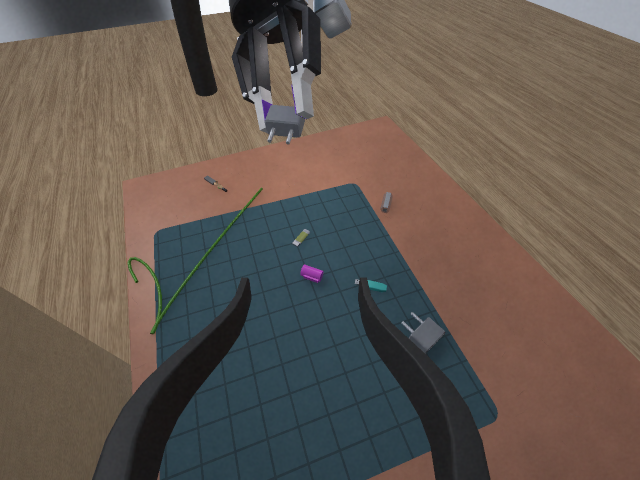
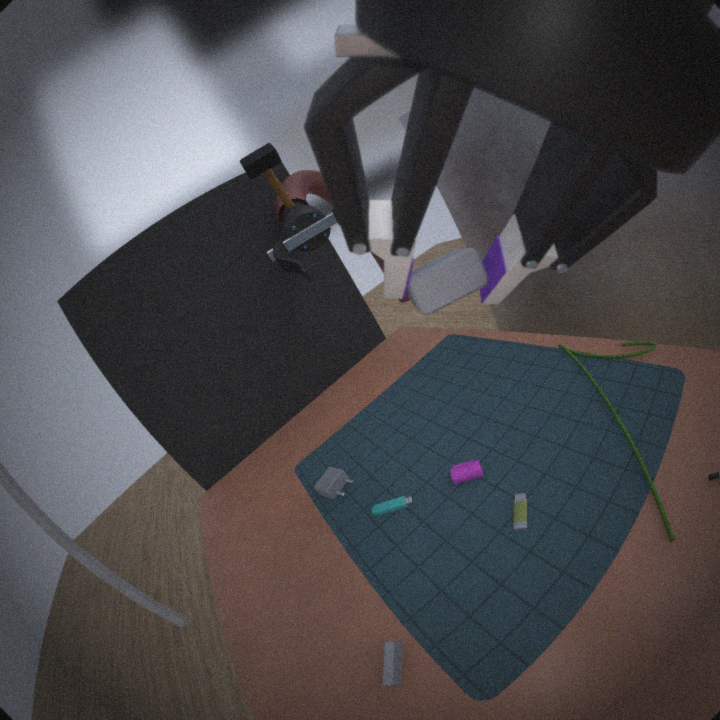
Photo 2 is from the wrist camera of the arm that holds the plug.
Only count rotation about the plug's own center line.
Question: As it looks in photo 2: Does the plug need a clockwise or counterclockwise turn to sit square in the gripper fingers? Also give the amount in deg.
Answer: clockwise, 30°
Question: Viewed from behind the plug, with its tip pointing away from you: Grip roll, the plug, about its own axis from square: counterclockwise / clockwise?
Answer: counterclockwise
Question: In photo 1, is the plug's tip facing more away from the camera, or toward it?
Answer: toward
